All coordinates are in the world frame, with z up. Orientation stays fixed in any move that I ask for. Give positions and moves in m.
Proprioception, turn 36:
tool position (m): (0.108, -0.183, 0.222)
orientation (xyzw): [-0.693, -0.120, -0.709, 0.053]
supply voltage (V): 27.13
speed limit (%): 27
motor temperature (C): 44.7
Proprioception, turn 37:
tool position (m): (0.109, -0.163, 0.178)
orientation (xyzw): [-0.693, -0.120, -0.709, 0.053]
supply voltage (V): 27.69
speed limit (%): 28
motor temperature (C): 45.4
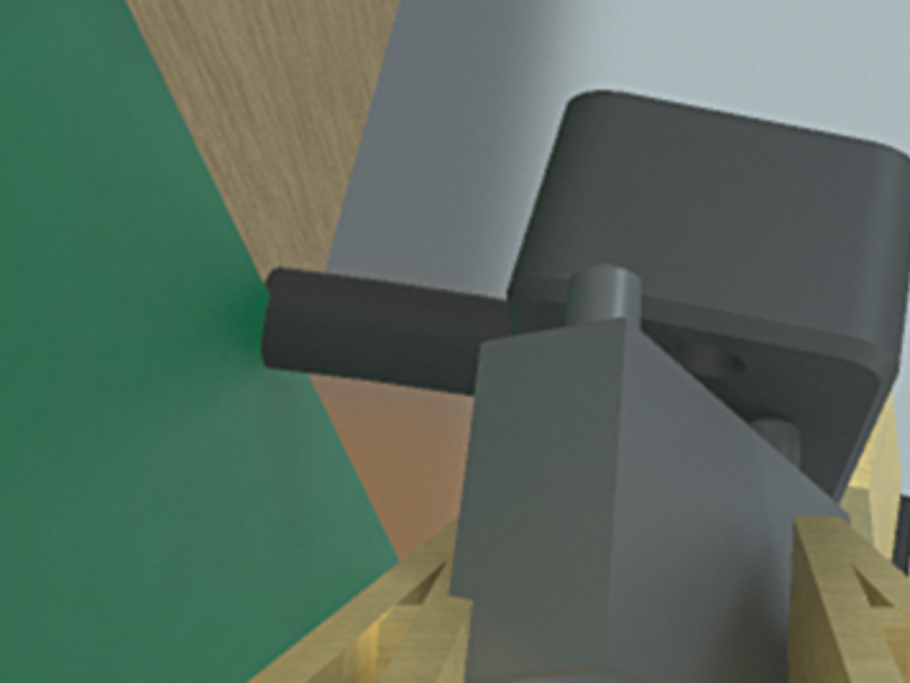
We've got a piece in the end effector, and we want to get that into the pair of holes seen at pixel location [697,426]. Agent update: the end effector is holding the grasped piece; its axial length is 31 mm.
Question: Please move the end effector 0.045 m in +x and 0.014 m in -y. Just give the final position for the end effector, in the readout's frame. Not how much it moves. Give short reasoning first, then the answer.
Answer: Now at (0.109, -0.163, 0.178)
Move by (0.045, -0.014, 0.000)
x: 0.109 + 0.045 = 0.154
y: -0.163 - 0.014 = -0.177
z: 0.178 + 0.000 = 0.178
So: (0.154, -0.177, 0.178)

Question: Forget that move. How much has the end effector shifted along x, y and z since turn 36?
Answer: (0.001, 0.020, -0.044)
